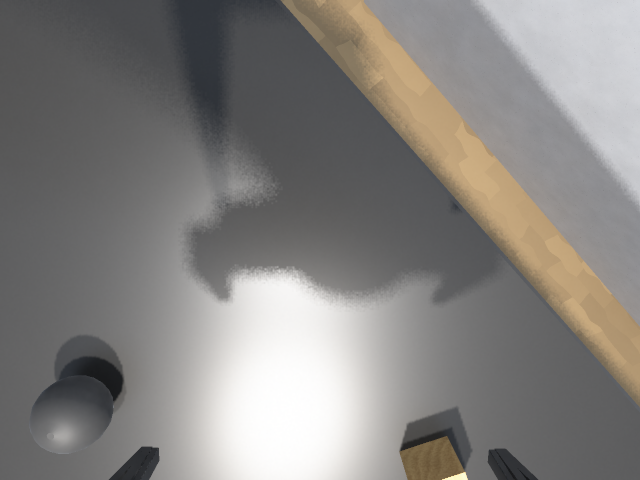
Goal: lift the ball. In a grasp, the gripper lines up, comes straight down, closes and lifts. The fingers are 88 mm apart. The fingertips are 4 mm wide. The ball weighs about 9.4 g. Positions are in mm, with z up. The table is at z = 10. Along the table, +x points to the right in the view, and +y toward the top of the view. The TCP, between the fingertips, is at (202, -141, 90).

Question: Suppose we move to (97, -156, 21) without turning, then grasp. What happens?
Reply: A finger catches its edge, and pushes it aside.
